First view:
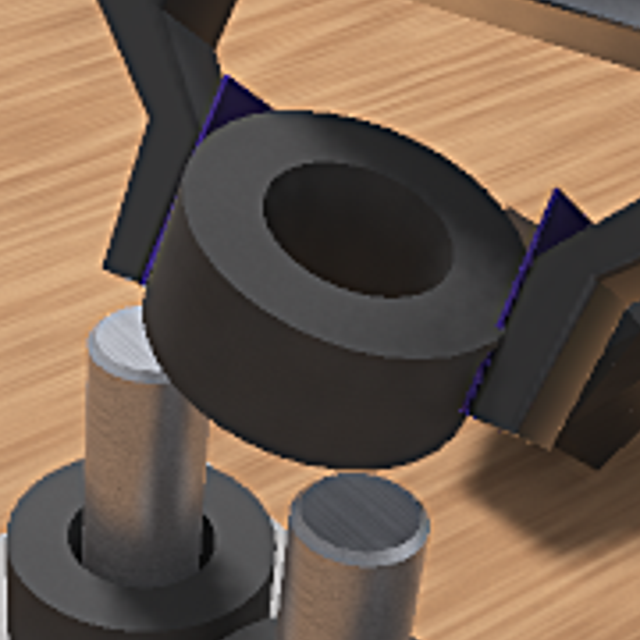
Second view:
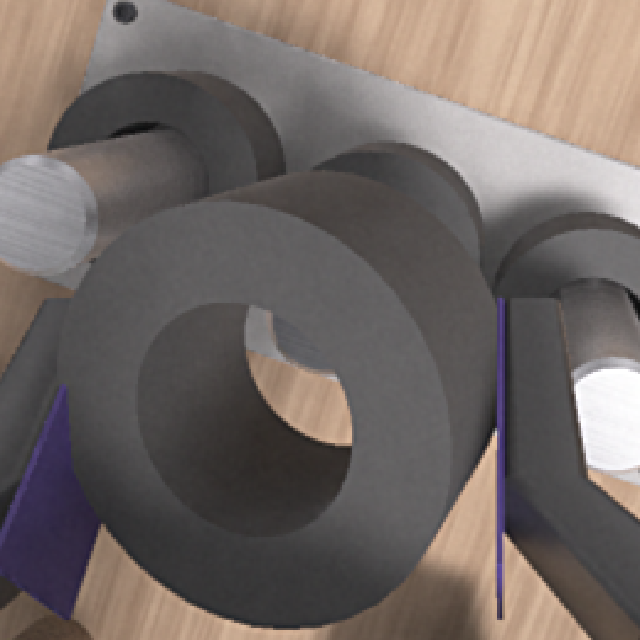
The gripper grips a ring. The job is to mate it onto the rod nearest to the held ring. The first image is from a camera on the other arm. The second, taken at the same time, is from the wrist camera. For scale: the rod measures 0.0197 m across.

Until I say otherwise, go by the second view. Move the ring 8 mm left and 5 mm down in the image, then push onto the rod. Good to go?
Not yet. Swing the ring's tail end 14 degrees right, pivoting on its leading end. Then make that move, and slide it straight on.
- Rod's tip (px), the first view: [360, 511]
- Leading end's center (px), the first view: [309, 343]
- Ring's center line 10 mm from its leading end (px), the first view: [333, 287]
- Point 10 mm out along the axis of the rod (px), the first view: [368, 455]
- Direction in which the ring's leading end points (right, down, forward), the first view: [-0.26, 0.64, 0.72]
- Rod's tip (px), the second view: [324, 319]
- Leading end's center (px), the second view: [332, 349]
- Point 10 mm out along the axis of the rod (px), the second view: [307, 340]
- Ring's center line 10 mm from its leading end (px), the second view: [291, 381]
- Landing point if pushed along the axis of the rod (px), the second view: [374, 286]
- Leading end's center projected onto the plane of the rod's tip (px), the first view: [290, 508]

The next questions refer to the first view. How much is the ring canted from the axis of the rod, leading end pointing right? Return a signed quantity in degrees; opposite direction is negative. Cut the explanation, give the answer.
-13

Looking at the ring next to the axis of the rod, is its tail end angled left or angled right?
Right
